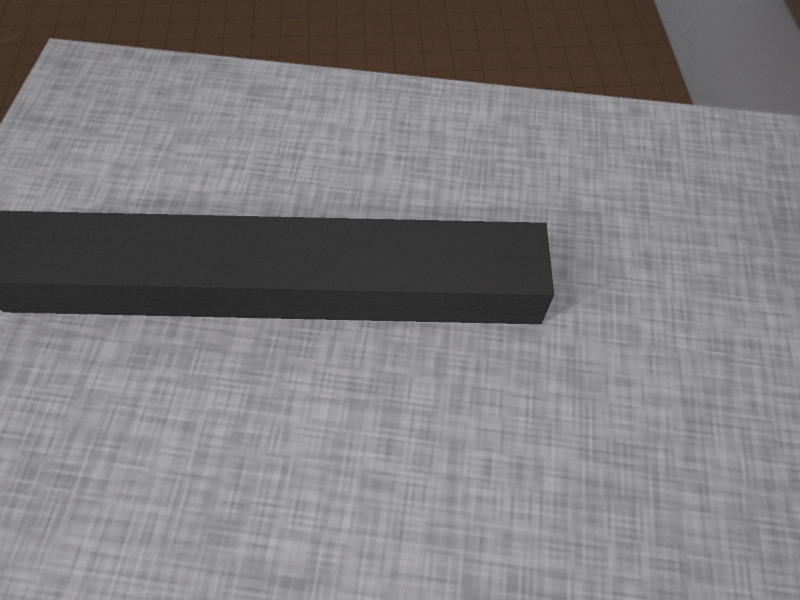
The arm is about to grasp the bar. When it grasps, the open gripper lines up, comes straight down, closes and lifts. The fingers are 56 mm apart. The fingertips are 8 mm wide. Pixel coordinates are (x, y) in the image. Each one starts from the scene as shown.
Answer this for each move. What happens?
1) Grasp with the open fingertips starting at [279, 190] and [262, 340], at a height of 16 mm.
It's held firmly, and lifts cleanly.
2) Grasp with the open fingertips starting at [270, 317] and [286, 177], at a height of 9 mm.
It's held firmly, and lifts cleanly.
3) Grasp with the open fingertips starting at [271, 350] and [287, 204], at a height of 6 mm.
It's held firmly, and lifts cleanly.
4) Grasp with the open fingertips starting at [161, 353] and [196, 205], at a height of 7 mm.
It's held firmly, and lifts cleanly.
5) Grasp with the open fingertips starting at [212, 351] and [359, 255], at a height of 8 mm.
A finger hits the bar on the way in.
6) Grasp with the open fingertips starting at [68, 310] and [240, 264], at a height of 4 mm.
A finger hits the bar on the way in.
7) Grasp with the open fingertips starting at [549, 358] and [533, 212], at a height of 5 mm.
It's held firmly, and lifts cleanly.
